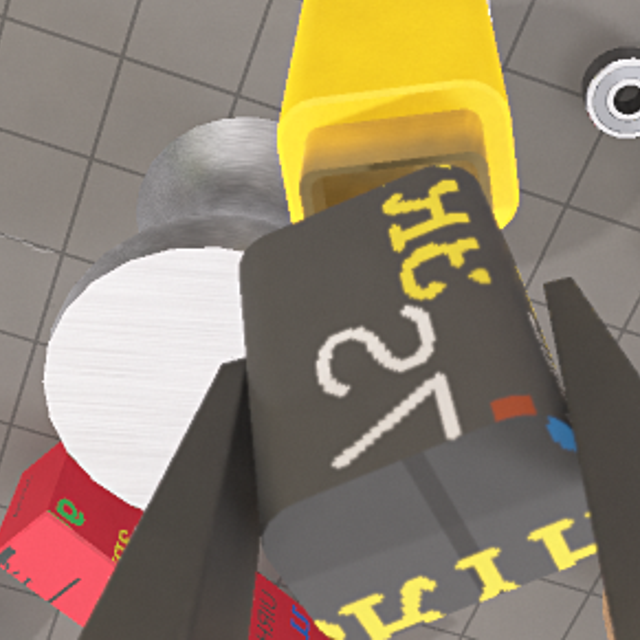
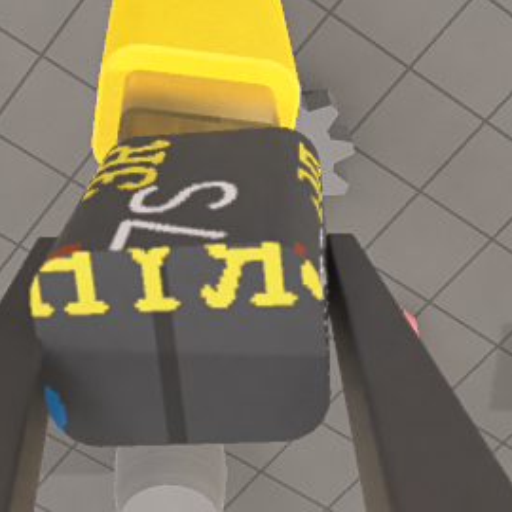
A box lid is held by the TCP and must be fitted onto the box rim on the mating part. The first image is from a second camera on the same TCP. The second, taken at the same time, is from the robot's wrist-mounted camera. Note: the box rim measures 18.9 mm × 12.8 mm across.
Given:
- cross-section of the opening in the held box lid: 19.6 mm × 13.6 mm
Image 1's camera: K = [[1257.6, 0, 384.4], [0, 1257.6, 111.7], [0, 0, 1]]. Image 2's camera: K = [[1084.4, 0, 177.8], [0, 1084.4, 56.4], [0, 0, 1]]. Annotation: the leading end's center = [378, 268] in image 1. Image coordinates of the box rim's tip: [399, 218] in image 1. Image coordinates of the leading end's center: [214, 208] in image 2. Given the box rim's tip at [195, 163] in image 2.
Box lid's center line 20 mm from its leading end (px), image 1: [415, 425]
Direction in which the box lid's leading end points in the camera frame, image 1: [-0.15, -0.52, 0.84]
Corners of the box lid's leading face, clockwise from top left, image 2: [97, 138], [316, 123], [329, 277], [117, 287]
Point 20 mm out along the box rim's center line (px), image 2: [197, 263]
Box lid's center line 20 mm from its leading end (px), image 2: [194, 289]
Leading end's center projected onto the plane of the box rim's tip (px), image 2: [212, 166]
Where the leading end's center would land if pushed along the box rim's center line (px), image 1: [379, 220]
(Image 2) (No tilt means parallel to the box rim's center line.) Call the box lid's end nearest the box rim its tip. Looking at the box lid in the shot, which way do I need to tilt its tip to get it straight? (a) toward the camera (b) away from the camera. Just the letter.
a
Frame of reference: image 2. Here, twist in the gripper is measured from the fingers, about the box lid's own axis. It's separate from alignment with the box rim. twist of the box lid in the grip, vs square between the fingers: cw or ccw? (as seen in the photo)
ccw
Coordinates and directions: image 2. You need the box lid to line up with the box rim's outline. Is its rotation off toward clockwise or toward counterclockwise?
It's off toward counterclockwise.
